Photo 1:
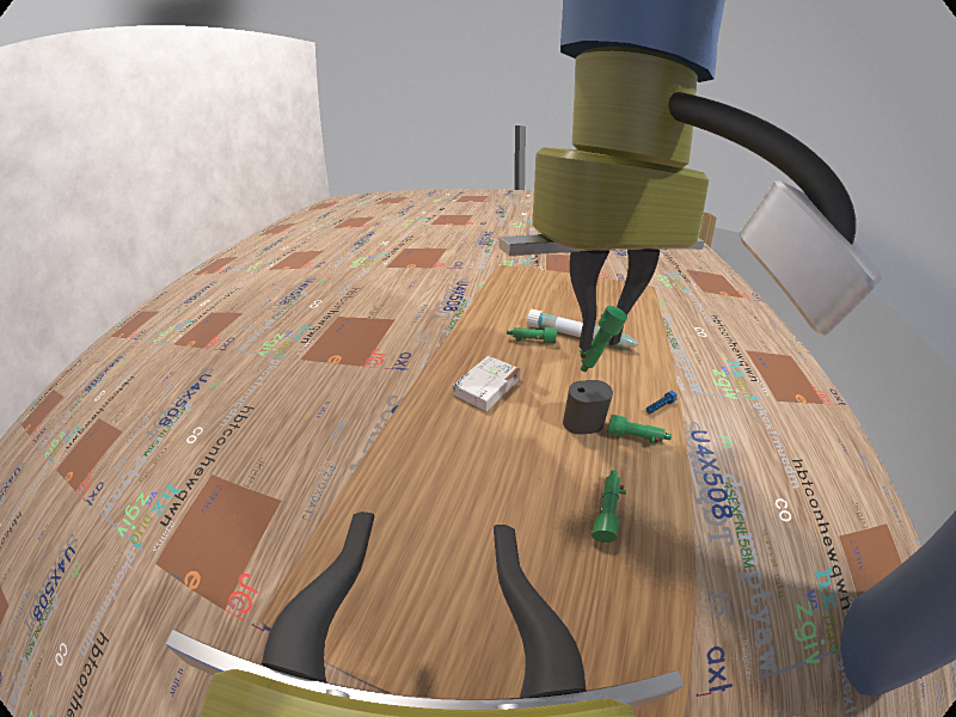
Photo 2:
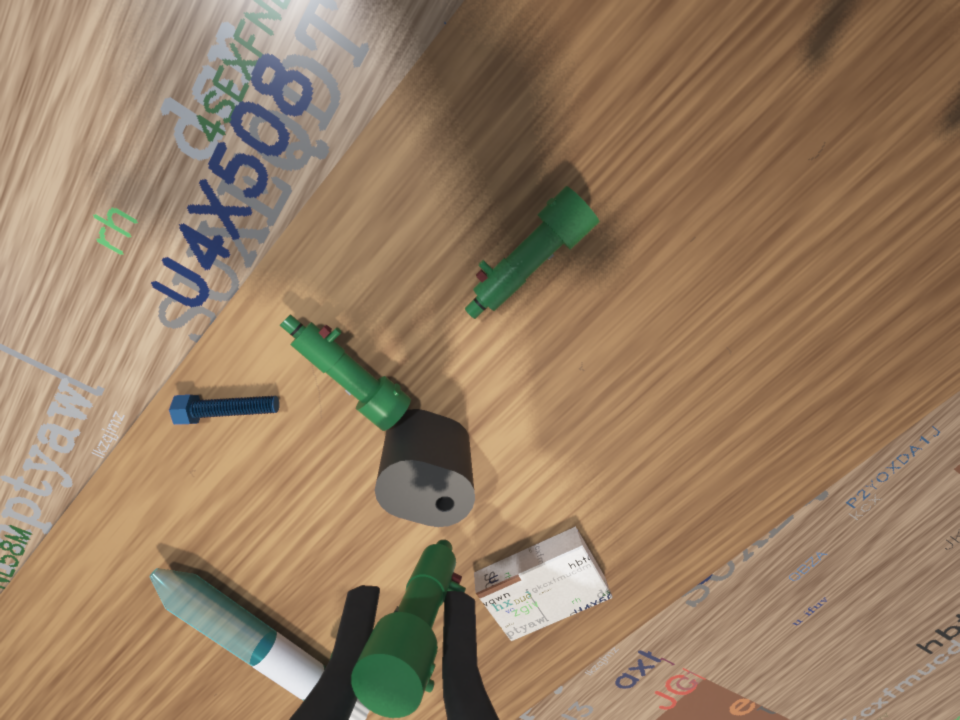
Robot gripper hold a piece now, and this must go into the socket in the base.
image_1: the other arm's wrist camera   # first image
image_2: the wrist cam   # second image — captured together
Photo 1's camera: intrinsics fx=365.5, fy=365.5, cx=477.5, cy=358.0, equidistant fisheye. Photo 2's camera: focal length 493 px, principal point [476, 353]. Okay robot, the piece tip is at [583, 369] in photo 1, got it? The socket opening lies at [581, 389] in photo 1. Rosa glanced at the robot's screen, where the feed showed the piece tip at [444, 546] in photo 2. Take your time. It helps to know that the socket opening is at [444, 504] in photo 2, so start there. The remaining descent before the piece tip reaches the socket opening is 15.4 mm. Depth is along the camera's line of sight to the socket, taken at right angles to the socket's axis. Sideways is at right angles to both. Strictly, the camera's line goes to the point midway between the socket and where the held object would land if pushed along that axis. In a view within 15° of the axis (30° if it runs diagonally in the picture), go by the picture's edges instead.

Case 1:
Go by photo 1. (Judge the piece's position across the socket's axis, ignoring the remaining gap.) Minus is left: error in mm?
-1 mm
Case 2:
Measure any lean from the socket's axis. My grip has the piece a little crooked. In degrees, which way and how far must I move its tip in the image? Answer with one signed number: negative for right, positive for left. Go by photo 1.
-17°
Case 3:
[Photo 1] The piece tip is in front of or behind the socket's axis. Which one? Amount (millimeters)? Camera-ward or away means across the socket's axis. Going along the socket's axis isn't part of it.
2 mm behind
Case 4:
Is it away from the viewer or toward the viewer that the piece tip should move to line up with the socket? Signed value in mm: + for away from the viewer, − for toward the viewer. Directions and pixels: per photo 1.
-2
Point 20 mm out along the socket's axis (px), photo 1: [586, 365]
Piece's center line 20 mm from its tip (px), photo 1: [597, 346]
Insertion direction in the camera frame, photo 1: [0.02, 0.81, 0.59]
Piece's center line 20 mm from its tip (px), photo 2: [424, 595]
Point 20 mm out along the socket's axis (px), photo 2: [445, 554]
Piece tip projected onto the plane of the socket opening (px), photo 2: [444, 509]
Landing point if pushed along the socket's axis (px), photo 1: [579, 388]
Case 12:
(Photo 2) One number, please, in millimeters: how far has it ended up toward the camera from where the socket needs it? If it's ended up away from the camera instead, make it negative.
-2 mm
